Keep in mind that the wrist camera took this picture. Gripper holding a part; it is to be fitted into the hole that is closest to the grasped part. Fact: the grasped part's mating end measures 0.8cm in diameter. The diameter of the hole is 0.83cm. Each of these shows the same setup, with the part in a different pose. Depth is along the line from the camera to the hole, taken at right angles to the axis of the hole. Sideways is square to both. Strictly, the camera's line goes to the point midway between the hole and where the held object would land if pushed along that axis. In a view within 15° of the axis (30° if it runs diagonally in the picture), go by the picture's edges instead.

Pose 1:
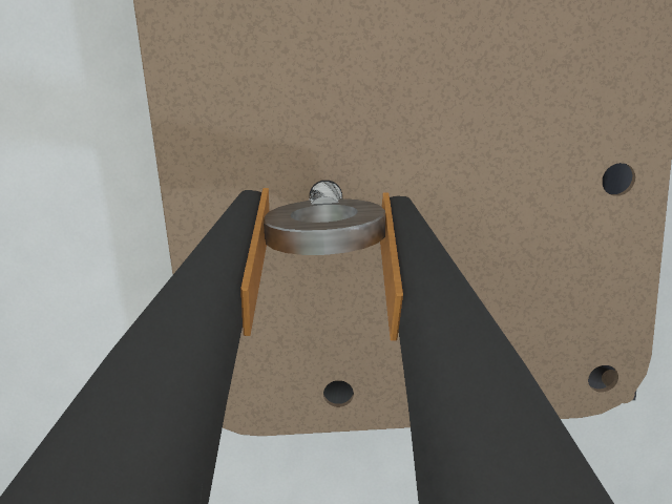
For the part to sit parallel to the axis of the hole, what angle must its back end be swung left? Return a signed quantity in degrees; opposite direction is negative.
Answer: 0
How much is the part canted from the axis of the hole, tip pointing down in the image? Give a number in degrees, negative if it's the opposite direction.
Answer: 0
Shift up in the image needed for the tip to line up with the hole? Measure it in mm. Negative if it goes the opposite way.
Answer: 0
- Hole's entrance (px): [325, 196]

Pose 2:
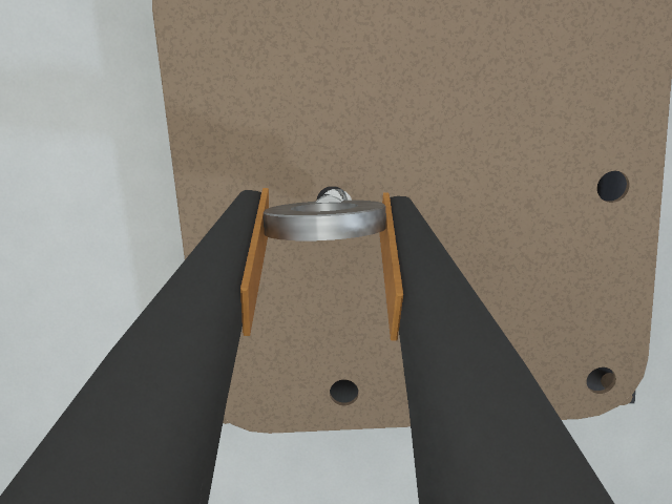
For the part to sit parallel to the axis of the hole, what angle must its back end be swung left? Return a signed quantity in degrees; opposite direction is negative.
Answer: -5
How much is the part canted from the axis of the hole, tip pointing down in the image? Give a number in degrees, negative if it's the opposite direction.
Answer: 6
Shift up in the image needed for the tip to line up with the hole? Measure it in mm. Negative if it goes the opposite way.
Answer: -1
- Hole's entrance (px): [332, 201]

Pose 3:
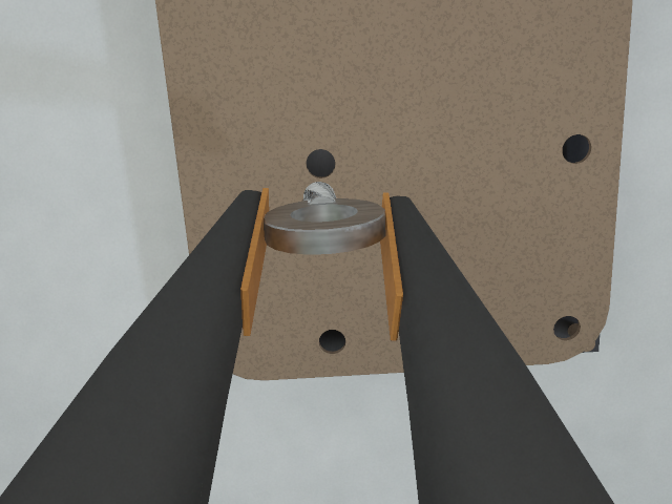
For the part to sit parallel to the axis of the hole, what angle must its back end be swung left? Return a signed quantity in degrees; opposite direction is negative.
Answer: 4
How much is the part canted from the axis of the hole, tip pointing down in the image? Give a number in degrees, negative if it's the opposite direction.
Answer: 0
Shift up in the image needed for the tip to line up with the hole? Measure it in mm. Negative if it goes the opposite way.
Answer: 4
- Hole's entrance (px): [320, 163]

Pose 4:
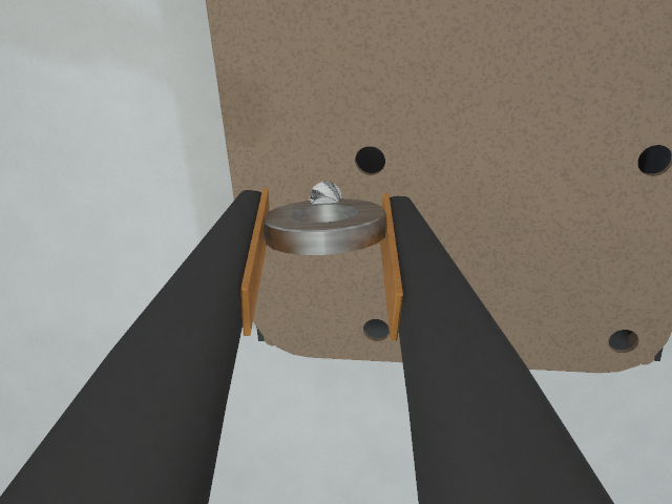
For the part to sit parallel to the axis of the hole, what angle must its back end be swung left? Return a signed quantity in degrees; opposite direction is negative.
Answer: 6
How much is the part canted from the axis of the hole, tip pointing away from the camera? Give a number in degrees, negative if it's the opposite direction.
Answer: 12
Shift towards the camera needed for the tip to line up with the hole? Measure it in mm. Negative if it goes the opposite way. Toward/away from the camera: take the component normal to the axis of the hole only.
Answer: 6
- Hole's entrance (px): [370, 160]

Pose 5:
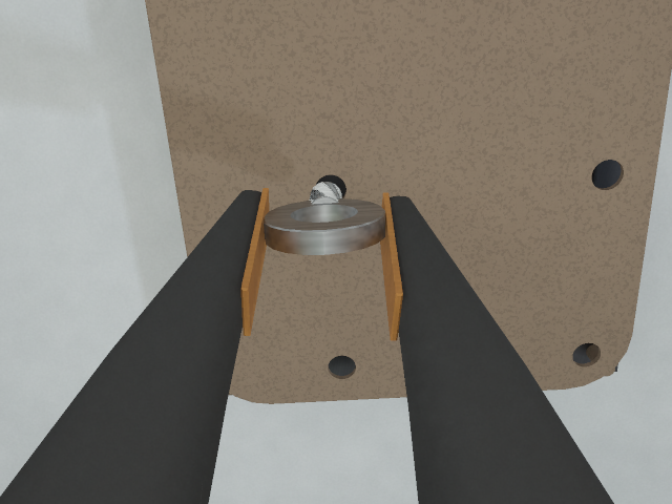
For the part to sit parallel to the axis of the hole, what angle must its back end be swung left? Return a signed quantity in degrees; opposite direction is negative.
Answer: 0
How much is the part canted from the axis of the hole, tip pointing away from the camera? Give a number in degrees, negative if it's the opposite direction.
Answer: 6
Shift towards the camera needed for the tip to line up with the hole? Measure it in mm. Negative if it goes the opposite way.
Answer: -2
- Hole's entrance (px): [330, 190]

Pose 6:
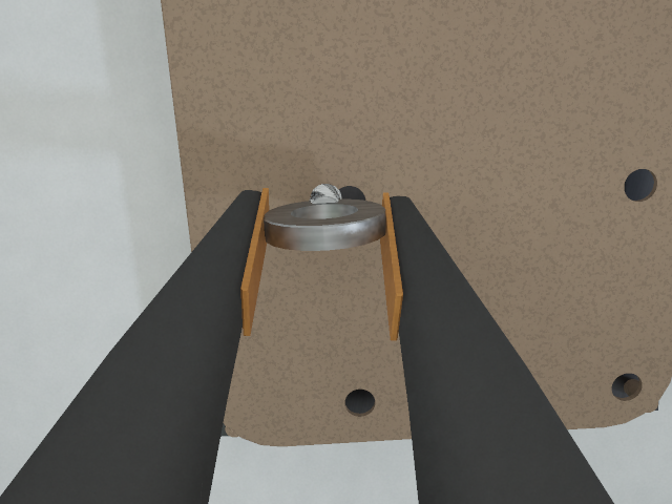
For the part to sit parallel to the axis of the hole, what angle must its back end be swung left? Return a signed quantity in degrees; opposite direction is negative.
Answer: 0
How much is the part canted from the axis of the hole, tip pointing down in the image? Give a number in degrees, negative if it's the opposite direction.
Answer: 0
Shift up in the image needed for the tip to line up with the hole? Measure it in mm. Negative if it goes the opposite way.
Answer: -1
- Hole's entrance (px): [349, 202]
